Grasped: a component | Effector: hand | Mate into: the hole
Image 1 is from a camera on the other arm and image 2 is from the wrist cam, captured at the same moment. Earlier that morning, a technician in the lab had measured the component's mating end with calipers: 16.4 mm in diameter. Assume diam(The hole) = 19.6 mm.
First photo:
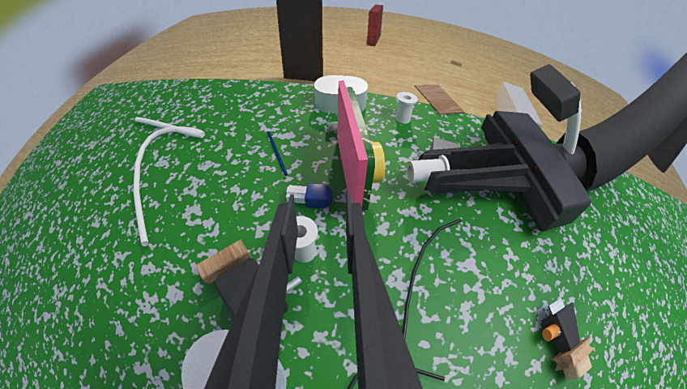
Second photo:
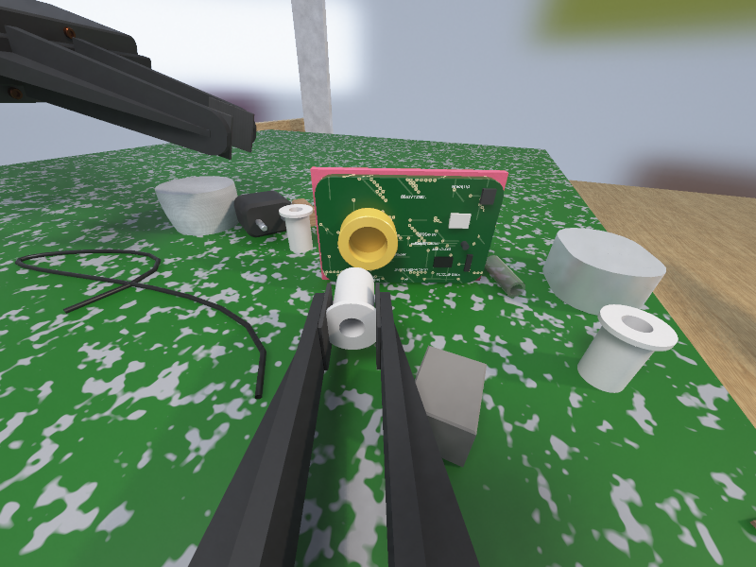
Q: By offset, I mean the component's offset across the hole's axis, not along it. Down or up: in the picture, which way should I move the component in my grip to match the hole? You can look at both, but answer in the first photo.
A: up
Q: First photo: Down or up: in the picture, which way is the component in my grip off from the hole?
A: down
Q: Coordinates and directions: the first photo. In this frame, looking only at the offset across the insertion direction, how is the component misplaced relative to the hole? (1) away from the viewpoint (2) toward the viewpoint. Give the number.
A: 1
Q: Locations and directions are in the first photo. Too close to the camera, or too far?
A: Too far.
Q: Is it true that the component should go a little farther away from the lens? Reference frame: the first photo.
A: No
